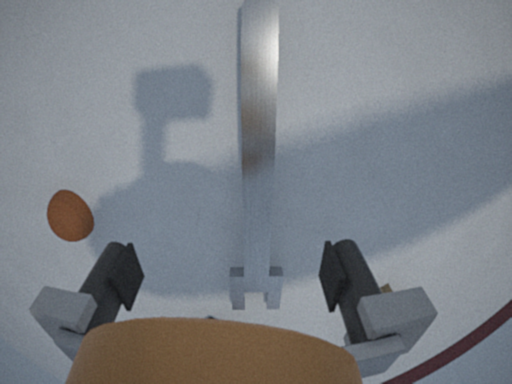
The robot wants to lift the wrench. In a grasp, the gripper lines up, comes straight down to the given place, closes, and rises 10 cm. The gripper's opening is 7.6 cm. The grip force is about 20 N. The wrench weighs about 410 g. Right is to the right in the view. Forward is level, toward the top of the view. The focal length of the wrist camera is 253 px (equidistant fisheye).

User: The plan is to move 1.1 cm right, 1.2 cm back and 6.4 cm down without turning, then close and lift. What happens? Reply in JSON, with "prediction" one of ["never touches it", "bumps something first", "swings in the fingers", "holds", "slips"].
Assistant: {"prediction": "holds"}

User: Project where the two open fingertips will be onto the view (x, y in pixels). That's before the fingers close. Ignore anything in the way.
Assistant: (193, 207) and (310, 205)

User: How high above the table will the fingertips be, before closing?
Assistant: 0.6 cm
